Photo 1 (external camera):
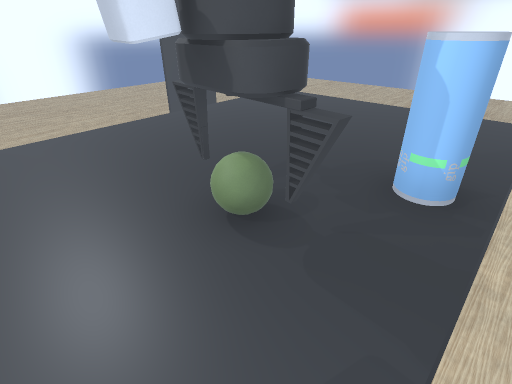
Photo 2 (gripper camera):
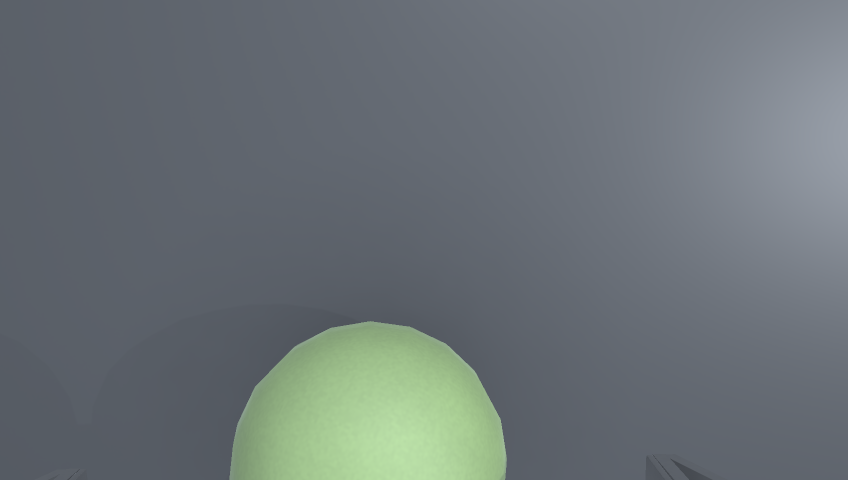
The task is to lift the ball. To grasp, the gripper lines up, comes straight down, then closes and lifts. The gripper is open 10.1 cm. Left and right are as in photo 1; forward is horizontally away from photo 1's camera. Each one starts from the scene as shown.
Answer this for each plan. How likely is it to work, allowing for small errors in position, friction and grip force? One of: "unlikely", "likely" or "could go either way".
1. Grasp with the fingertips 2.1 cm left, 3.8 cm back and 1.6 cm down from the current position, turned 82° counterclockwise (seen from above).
unlikely
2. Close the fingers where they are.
likely
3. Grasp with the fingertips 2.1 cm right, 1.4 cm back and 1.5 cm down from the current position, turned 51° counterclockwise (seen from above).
unlikely
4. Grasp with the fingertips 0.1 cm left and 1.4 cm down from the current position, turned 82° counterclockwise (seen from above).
likely
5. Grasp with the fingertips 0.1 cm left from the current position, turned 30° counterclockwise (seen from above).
likely
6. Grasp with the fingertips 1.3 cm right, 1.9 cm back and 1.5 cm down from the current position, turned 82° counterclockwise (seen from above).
unlikely
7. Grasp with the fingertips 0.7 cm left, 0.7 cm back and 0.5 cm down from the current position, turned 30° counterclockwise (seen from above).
could go either way
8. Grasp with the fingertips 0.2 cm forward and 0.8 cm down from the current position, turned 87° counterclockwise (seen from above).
likely
